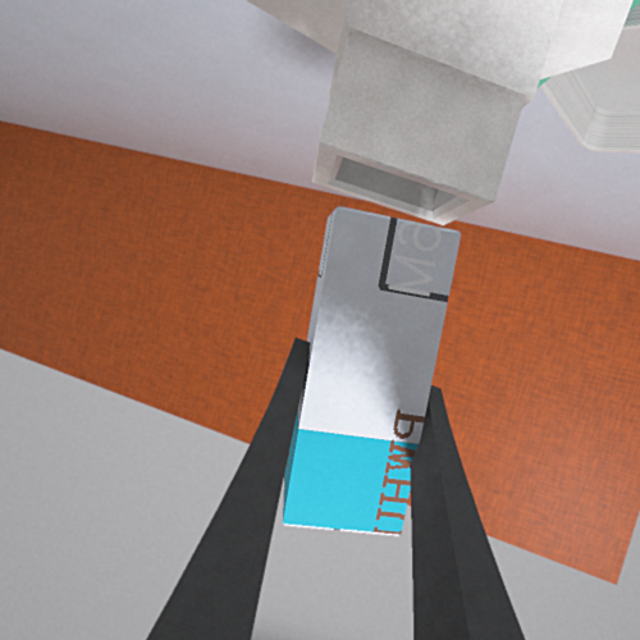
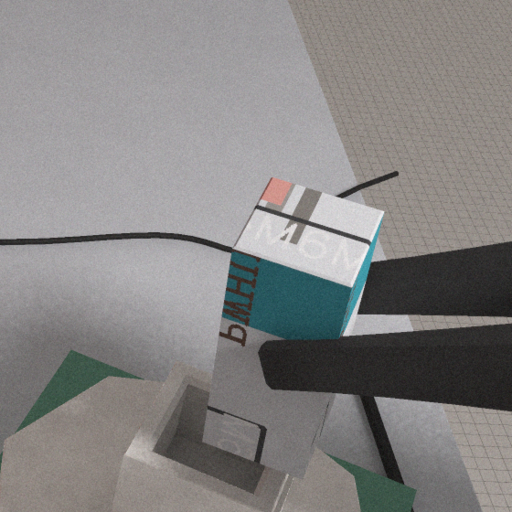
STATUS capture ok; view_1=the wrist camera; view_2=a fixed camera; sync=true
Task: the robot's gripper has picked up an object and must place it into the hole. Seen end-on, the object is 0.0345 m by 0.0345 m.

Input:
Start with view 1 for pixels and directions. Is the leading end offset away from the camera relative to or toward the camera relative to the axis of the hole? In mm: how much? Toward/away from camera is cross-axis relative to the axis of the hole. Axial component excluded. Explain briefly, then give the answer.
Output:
View 1: leading end at (389, 223), hole at (392, 191)
View 2: leading end at (268, 424), hole at (220, 432)
Let g be the gap along the axis, d the offset away from view 1's camera, and s the offset to the right in view 1
s ≈ 1.8 mm
In view 1 it looks 8.9 mm out along the axis: 0.97 g + 0.23 d = 8.9
In view 2 it looks 14.3 mm across the axis (right is positive): -1.0 d + 0.02 s = 14.3
Solving: g = 12.6 mm, d = -14.3 mm
Answer: Toward, 14.3 mm
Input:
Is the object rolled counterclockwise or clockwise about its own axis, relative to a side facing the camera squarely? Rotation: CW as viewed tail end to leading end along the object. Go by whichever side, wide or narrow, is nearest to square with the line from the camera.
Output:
Clockwise
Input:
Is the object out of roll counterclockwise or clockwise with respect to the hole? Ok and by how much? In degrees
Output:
Clockwise, 1°
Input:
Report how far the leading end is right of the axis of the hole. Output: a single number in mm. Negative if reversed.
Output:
1.8
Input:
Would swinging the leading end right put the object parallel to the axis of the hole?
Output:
Yes
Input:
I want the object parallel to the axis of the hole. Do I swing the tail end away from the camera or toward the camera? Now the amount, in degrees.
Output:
Toward, 4°
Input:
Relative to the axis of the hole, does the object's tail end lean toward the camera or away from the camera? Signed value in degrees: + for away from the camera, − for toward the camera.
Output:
4
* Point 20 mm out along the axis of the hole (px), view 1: (375, 251)
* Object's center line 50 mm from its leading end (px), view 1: (359, 385)
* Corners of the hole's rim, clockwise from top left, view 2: (189, 380), (285, 418), (254, 490), (152, 447)
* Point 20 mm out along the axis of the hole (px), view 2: (232, 392)
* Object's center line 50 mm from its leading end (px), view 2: (290, 322)
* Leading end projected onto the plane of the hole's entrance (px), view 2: (260, 448)
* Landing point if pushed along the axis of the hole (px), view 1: (400, 182)
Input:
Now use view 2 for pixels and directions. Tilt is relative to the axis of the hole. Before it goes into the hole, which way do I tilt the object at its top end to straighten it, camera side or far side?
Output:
Far side
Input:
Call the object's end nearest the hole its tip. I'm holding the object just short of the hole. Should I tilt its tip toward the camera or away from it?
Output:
Toward the camera.
